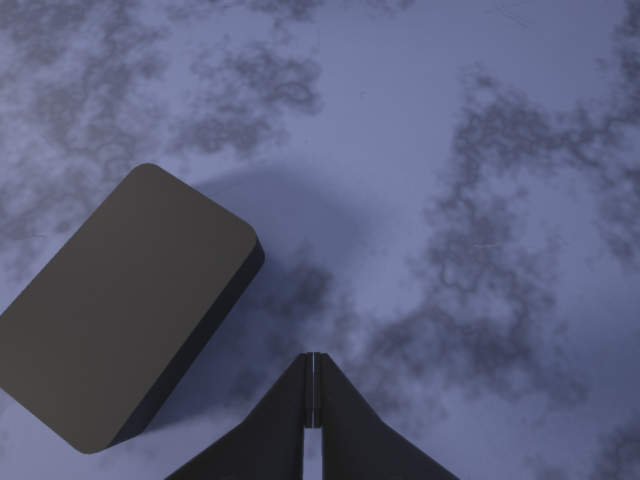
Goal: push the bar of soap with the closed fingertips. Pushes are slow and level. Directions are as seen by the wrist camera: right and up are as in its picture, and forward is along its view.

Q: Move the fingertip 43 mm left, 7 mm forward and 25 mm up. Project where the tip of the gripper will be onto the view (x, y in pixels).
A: (185, 281)

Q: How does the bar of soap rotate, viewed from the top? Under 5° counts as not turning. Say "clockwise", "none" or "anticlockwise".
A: anticlockwise
